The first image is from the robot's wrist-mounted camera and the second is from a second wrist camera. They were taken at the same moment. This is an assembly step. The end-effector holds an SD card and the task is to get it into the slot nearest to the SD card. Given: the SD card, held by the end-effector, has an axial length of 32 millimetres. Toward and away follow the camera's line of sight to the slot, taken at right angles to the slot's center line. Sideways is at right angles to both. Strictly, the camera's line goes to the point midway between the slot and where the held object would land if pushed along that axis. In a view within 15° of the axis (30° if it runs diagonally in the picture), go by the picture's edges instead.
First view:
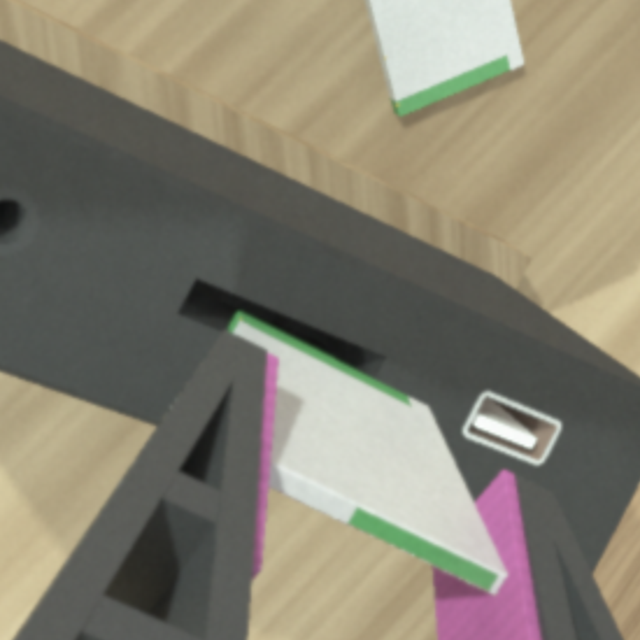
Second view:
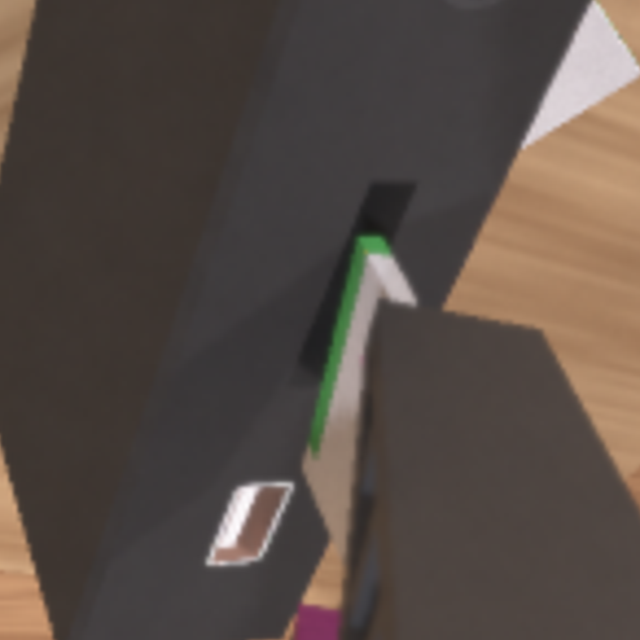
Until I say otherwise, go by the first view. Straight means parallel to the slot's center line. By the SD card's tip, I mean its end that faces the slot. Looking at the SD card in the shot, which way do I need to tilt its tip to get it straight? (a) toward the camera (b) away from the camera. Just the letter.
a

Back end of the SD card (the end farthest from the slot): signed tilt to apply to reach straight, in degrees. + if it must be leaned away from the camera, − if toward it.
12°

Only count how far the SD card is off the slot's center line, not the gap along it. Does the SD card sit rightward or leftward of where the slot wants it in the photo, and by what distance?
Rightward, 1.2 mm

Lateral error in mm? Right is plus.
1.2 mm

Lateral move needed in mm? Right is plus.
-1.2 mm

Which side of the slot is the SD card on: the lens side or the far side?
the far side

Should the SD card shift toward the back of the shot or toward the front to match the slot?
Toward the front

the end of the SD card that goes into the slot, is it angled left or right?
right

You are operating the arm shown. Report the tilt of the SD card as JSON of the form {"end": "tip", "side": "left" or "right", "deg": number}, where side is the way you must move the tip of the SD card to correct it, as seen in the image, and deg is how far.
{"end": "tip", "side": "left", "deg": 11}

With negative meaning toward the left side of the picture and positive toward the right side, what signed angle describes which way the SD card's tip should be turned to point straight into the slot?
-11°
